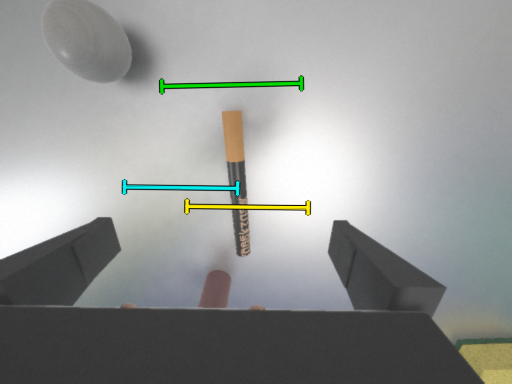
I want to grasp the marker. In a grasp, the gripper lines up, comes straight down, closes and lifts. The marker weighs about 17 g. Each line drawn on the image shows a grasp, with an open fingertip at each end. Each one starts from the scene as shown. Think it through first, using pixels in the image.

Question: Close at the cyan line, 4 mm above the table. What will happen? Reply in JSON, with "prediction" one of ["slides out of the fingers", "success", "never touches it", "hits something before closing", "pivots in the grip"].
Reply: Open fingertips: (124, 187) and (237, 188)
Way in: a finger hits the marker at (238, 203).
Answer: {"prediction": "hits something before closing"}

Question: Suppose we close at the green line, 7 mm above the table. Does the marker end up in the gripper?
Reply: Open fingertips: (161, 86) and (301, 83)
Way in: clear.
Between the pads: nothing. They close 10 mm to the side of it.
Answer: No.
